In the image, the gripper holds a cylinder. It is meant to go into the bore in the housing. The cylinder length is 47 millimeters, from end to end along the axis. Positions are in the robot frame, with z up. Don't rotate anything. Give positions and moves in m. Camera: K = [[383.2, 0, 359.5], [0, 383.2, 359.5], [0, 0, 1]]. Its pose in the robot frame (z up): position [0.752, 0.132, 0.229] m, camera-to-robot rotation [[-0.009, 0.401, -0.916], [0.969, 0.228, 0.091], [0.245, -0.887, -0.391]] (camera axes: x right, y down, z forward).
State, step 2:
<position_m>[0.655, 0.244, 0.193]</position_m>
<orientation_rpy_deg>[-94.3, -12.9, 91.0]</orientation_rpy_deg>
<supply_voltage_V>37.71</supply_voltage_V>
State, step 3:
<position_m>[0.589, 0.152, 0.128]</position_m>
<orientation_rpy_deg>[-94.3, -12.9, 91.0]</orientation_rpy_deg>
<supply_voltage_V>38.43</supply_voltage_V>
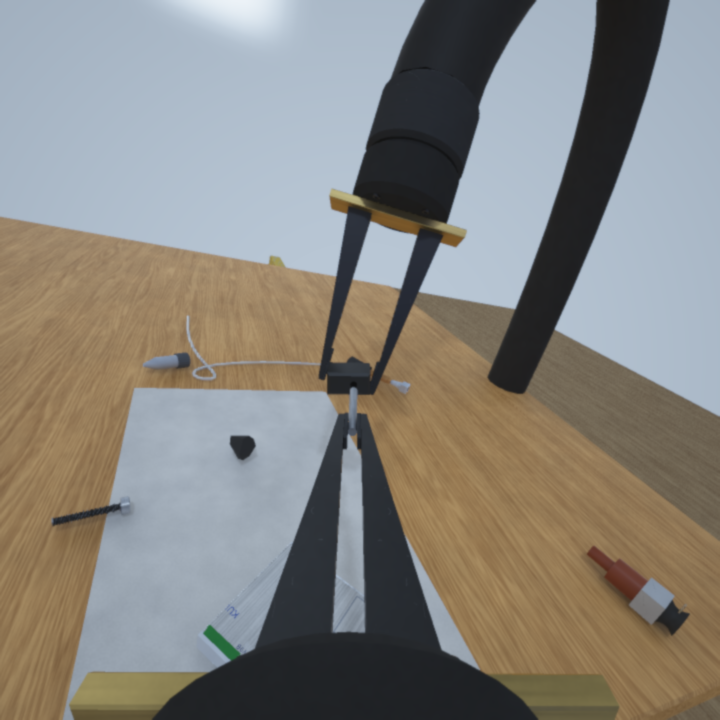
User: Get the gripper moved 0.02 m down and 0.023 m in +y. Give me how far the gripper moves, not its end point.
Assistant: [0.000, 0.023, -0.020]
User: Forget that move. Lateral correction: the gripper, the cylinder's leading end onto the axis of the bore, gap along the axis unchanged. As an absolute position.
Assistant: [0.590, 0.154, 0.120]
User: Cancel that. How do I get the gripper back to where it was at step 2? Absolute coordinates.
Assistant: [0.655, 0.244, 0.193]
